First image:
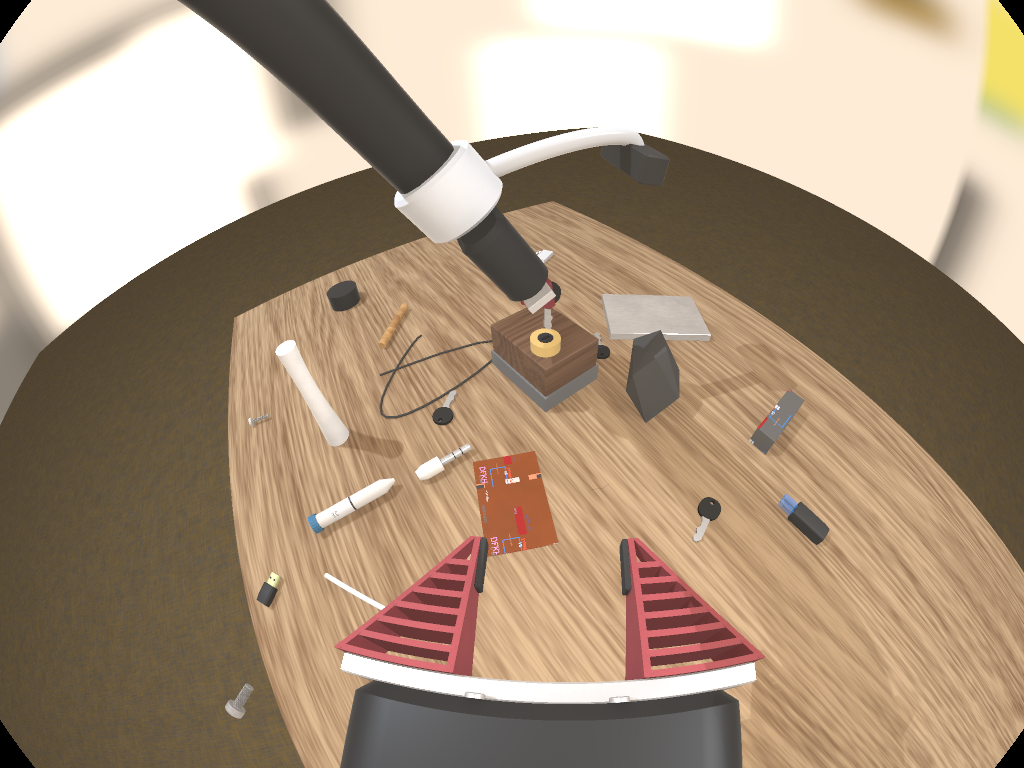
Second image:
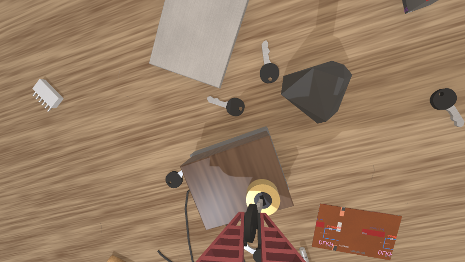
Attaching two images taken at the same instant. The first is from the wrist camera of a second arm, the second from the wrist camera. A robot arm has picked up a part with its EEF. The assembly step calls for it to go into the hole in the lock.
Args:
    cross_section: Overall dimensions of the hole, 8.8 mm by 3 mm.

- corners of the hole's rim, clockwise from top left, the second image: (259,196), (262,194), (266,204), (262,205)
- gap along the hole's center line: 7.8 mm
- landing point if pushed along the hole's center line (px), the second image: (260,196)
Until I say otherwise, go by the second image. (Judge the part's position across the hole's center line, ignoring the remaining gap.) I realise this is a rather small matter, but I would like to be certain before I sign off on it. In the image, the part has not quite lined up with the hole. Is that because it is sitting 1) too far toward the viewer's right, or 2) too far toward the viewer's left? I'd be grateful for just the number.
2
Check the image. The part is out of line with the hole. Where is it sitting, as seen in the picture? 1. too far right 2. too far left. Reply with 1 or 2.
2
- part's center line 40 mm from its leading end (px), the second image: (248,229)
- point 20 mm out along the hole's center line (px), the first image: (545,319)
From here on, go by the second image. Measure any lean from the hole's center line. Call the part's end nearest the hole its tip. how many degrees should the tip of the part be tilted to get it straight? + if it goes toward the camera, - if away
+8°
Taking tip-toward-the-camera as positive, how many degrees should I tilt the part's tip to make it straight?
8 degrees
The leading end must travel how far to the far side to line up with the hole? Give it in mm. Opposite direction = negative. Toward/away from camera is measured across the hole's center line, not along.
3.6
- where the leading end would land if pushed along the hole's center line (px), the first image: (548,335)
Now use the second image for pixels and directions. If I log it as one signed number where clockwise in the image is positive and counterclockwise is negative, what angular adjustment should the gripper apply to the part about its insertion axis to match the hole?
-19°
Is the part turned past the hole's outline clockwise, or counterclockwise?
clockwise
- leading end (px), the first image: (548,328)
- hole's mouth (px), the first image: (545,337)
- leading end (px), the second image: (261,201)
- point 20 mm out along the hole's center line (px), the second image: (264,215)
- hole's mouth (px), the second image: (262,200)
